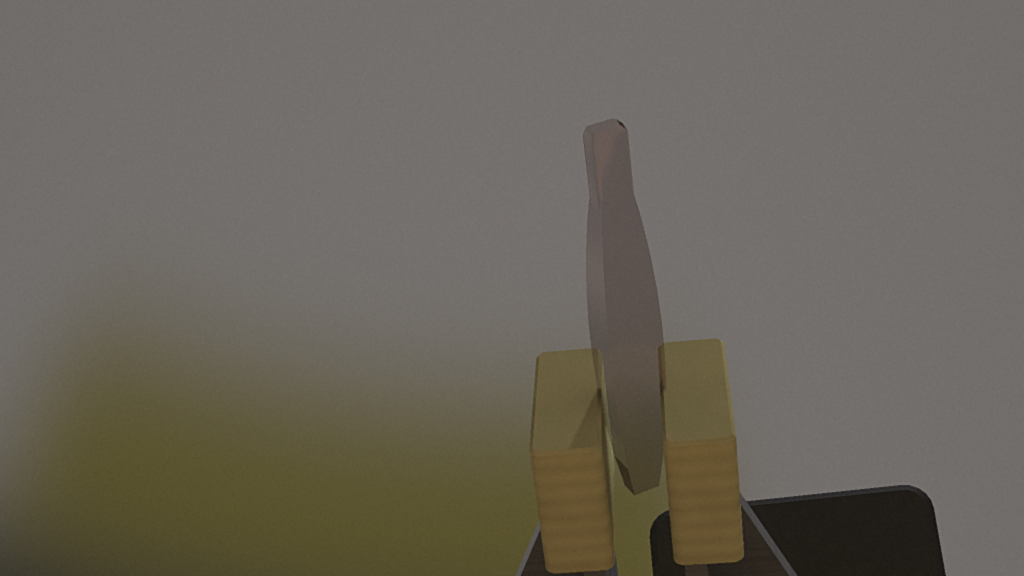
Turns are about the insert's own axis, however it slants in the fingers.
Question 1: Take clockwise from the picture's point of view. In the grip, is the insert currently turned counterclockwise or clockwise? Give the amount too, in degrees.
28° counterclockwise
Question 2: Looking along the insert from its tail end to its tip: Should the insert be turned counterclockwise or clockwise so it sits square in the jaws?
counterclockwise
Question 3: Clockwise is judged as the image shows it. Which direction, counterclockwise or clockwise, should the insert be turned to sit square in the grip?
clockwise
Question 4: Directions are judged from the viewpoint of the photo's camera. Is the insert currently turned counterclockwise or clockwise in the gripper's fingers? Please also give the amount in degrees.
28° counterclockwise
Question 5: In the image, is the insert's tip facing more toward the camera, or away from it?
toward
